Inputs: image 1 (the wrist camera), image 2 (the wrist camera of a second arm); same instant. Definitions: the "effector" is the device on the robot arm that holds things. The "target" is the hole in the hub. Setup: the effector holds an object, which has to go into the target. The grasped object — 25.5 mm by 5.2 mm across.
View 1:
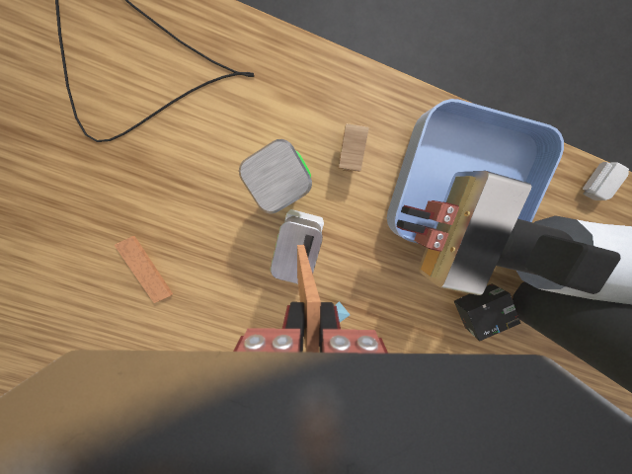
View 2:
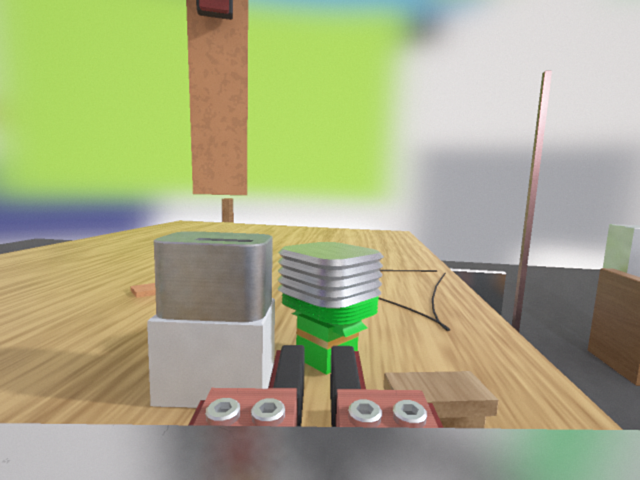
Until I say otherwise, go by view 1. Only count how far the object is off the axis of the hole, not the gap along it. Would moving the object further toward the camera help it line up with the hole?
Yes

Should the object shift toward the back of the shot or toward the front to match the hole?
Toward the front

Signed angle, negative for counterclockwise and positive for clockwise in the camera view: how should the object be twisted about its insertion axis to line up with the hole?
14°

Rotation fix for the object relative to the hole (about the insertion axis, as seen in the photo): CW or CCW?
CW

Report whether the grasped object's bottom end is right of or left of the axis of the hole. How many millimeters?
3.2 mm left

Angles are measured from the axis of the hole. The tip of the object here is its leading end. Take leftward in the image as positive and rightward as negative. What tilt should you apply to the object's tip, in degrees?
-7°

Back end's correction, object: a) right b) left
b
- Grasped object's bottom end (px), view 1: [300, 260]
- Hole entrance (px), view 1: [306, 250]
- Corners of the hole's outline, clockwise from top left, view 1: [305, 234], [314, 236], [306, 265], [298, 263]
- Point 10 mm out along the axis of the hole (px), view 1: [305, 253]
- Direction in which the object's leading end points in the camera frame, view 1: [-0.13, -0.22, 0.97]
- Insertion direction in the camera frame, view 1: [-0.01, -0.22, 0.98]
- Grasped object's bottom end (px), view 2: [220, 194]
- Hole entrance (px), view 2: [224, 239]
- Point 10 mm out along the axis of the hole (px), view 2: [224, 219]
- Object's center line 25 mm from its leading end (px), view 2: [219, 141]
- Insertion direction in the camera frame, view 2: [-0.04, 0.99, 0.15]
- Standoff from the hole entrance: 22.2 mm
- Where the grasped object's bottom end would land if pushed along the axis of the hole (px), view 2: [221, 238]
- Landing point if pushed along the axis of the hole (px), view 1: [302, 252]

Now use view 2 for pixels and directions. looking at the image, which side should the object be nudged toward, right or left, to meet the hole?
right
